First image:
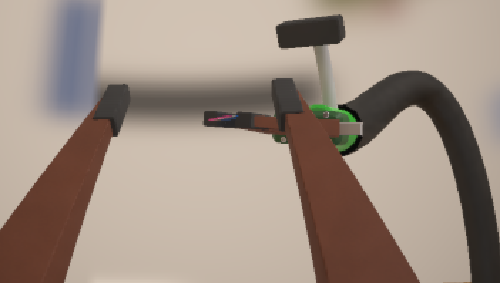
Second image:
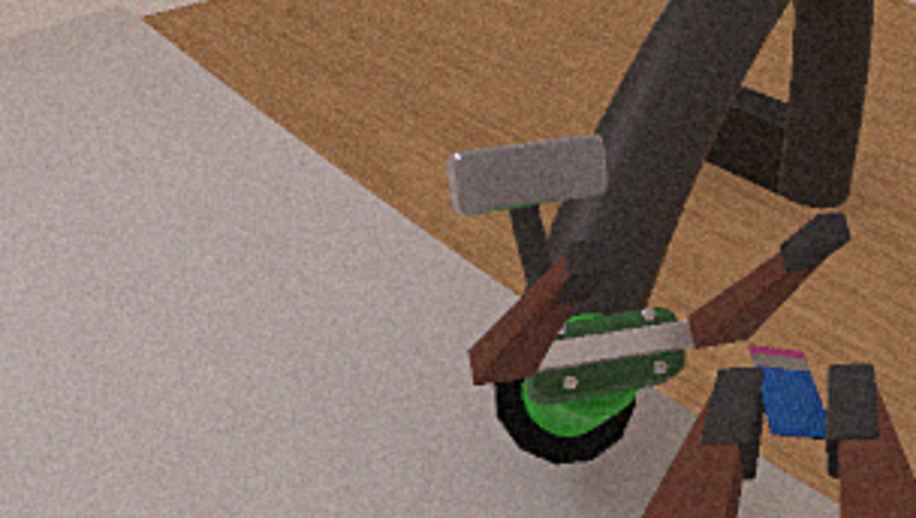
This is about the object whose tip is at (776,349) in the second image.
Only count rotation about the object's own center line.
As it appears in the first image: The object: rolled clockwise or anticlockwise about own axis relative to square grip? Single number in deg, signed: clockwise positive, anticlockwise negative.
-14
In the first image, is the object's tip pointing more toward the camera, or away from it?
toward
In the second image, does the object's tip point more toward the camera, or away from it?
away
